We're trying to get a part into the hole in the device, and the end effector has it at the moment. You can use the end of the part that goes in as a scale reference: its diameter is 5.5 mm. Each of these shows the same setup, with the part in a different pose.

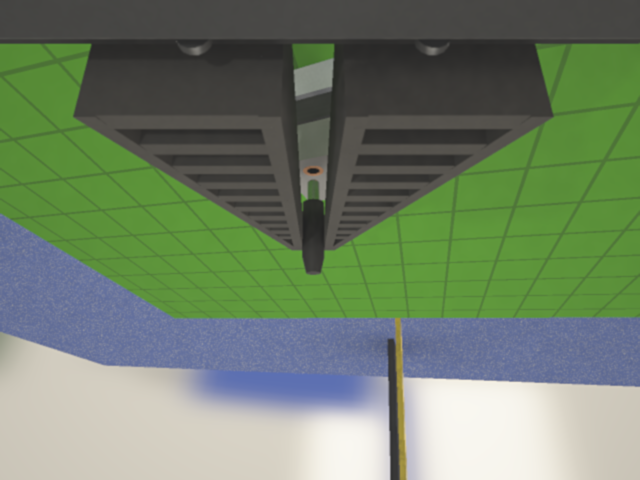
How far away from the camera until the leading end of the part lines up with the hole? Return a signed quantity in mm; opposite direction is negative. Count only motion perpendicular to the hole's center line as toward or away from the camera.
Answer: 0.0
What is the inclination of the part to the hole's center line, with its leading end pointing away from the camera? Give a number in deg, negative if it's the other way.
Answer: 0
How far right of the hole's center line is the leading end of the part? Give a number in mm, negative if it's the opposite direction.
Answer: 0.0
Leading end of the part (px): [313, 181]
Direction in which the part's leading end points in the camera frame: [0.00, -0.95, 0.32]
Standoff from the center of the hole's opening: 5.4 mm

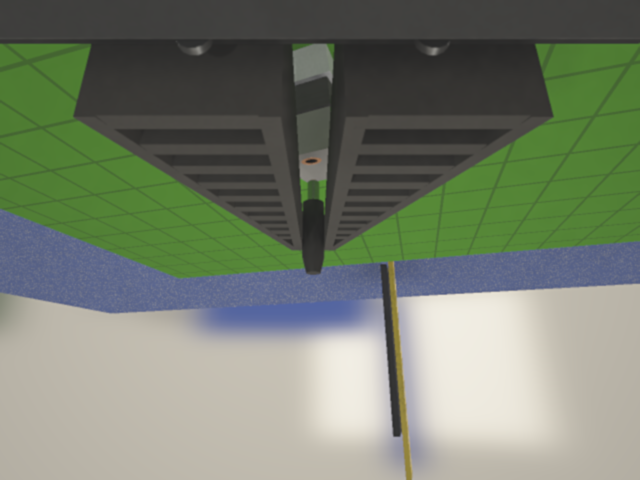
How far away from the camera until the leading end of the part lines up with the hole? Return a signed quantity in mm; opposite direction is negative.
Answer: 2.0
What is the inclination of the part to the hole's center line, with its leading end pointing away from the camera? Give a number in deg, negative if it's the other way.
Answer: 11
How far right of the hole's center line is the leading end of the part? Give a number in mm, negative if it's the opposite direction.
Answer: 0.0
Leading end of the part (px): [313, 181]
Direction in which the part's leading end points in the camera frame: [0.00, -0.95, 0.32]
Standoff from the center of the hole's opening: 10.4 mm

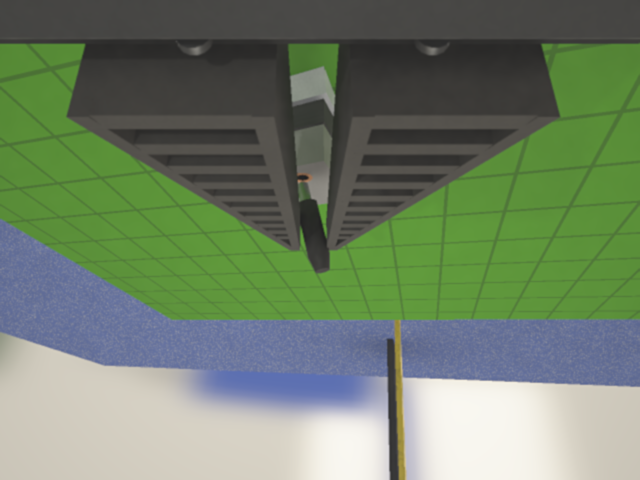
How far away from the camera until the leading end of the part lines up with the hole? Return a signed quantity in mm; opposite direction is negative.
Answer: 1.6
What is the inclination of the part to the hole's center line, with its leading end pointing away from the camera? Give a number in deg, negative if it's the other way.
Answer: 5
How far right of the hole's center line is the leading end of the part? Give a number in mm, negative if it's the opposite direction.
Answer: -0.2
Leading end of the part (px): [302, 183]
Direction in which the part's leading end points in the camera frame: [-0.21, -0.90, 0.38]
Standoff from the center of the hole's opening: 4.0 mm

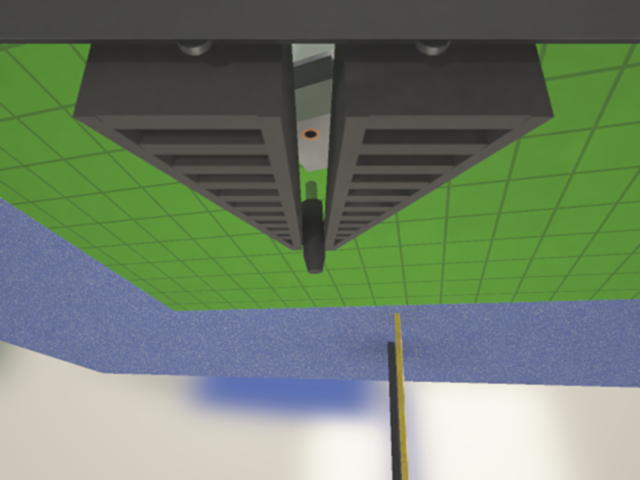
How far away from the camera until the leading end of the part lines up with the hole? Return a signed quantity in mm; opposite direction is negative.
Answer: -3.6
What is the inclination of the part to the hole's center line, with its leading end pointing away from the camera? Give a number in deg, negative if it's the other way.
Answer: 3
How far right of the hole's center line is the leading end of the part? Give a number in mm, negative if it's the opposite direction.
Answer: 0.0
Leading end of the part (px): [310, 182]
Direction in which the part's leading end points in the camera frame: [-0.04, -0.92, 0.38]
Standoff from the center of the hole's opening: 24.0 mm
